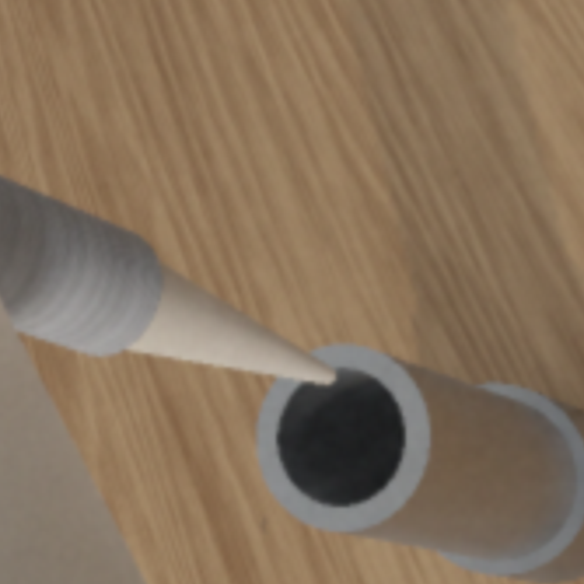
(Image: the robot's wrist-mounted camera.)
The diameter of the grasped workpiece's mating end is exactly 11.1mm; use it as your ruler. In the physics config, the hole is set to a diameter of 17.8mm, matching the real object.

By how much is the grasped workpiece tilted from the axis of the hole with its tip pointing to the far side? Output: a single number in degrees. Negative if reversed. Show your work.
If it were straight, the grasped workpiece would be seen about 30° from end-on
It's seen about 32° from end-on
Its back end leans 32 - 30 = 2° to the far side, so its tip points to the near side
Final answer: -2
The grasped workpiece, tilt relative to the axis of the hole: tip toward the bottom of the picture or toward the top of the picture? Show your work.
Tip at (327, 375)
50 mm back along its center line: (75, 279)
If it were straight, that would be at (77, 295)
The difference has a component of 15.1 px toward the top of the picture
At about 9.76 px/mm, that's 15.1 / 9.76 = 1.5 mm
Its back end leans asin(1.5 / 50) = 2° that way, so its tip points toward the bottom of the picture
Final answer: Down
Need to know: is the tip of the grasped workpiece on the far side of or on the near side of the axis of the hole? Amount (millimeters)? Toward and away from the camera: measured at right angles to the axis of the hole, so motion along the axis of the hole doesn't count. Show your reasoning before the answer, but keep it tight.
Tip at (327, 375), hole at (339, 436)
Gap along the axis ≈ 8.6 mm
Pushed straight in, it lands at (362, 386)
Its miss has a component of 8.7 px to the near side
Scale that way ≈ 7.29 px/mm
Offset = 8.7 / 7.29 = 1.2 mm
Final answer: Near side, 1.2 mm
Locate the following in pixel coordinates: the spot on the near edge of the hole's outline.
(403, 456)
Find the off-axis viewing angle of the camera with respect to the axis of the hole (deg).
30°
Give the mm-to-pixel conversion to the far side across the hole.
7.3
